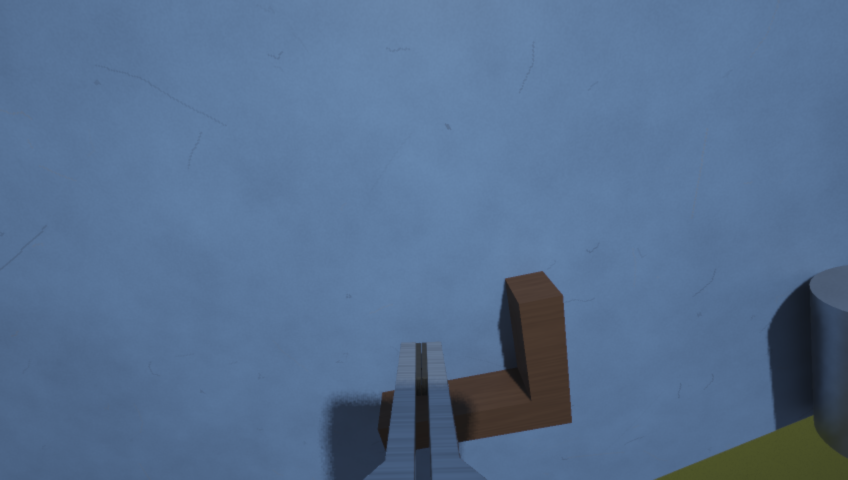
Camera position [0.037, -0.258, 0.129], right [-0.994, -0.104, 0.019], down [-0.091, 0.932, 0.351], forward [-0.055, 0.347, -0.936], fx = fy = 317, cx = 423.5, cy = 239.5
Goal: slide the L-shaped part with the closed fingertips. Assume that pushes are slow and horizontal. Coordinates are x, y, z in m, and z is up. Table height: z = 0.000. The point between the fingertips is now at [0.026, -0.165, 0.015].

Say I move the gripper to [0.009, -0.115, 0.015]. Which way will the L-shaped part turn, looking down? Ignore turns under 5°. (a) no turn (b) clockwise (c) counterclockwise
c

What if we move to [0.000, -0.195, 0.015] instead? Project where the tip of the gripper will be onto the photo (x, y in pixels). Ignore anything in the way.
[492, 294]

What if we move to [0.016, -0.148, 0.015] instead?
[439, 381]
